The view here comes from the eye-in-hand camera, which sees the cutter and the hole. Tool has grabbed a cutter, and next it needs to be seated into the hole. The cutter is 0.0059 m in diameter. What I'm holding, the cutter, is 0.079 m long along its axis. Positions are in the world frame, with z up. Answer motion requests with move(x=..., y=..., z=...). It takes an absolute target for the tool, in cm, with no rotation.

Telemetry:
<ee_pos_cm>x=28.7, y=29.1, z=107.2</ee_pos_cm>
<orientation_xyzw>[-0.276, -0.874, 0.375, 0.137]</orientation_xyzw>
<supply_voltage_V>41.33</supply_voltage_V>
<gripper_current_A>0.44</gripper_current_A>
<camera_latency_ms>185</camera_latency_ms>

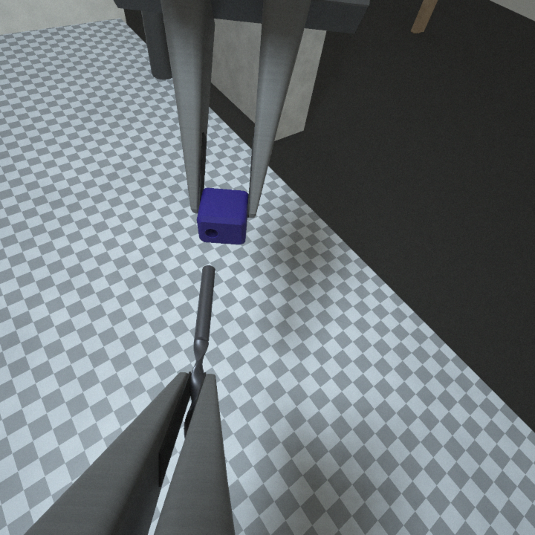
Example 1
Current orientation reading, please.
[-0.276, -0.874, 0.375, 0.137]
